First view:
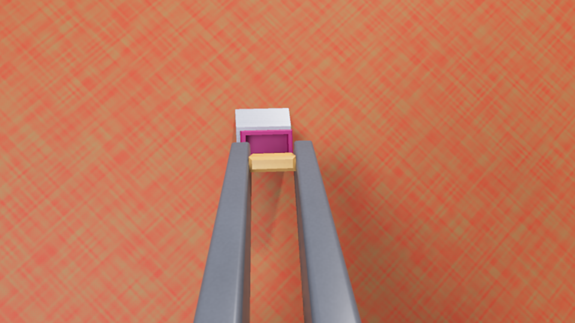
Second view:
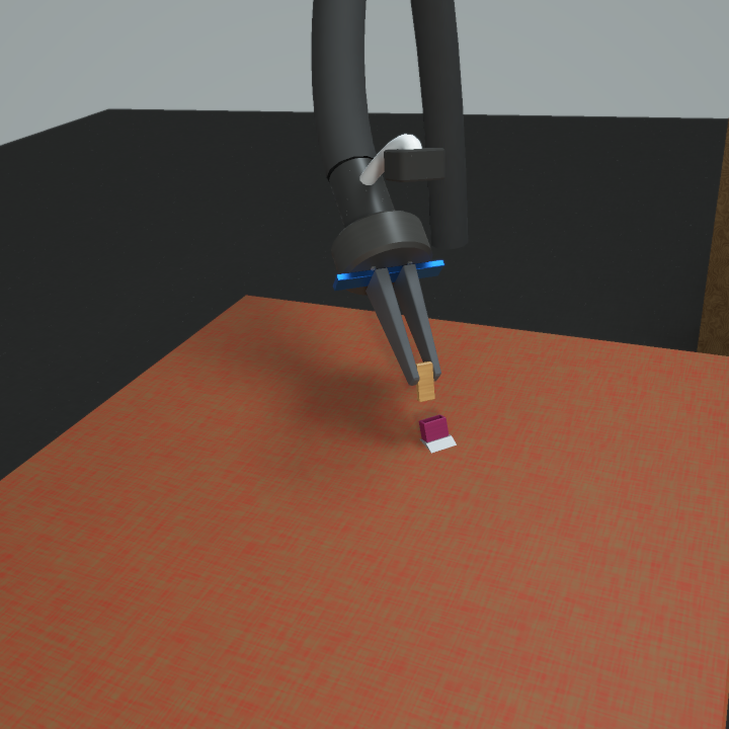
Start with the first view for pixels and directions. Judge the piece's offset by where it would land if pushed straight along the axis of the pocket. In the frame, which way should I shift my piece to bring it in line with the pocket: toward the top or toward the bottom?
top
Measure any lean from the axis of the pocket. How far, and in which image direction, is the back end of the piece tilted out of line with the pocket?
5° to the left
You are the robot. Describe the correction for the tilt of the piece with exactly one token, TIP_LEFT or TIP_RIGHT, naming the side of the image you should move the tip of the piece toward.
TIP_LEFT
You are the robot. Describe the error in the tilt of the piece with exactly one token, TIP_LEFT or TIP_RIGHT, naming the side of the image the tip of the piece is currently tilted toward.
TIP_RIGHT
